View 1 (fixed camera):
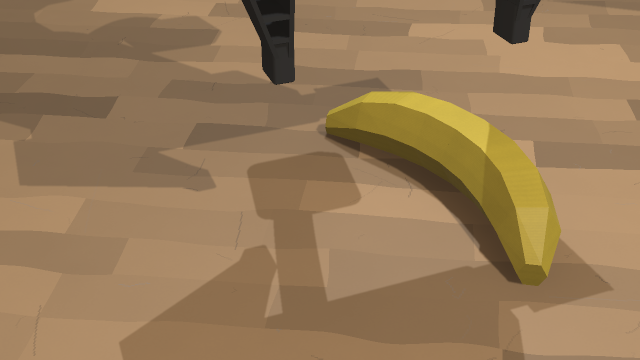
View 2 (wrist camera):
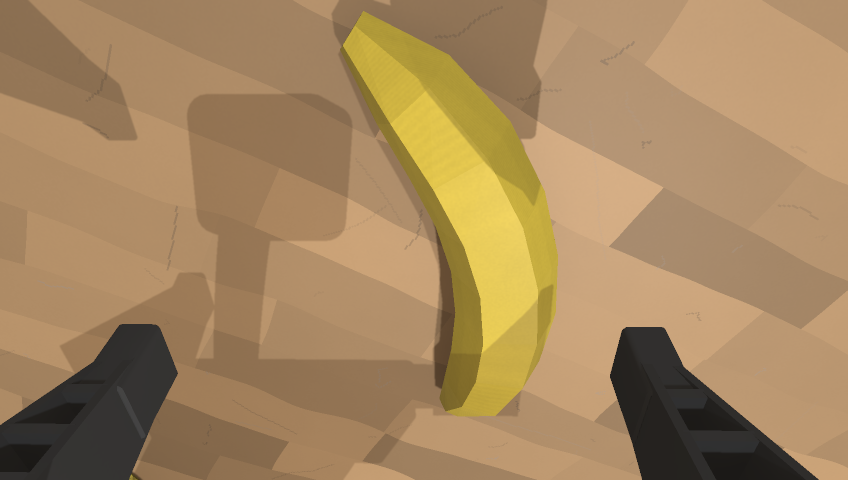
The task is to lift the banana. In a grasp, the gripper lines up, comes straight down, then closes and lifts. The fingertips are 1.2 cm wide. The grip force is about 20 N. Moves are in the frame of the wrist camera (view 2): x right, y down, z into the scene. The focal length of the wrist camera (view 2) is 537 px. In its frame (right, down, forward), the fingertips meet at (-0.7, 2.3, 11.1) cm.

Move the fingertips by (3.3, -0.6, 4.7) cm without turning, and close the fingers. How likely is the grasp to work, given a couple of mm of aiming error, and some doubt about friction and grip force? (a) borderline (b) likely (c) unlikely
a

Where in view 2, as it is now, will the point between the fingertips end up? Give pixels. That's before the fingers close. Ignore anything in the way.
(513, 298)

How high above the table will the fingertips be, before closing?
1.5 cm

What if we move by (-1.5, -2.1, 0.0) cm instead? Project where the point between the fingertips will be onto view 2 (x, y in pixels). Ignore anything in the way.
(317, 248)

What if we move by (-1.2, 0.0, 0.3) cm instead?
(333, 348)
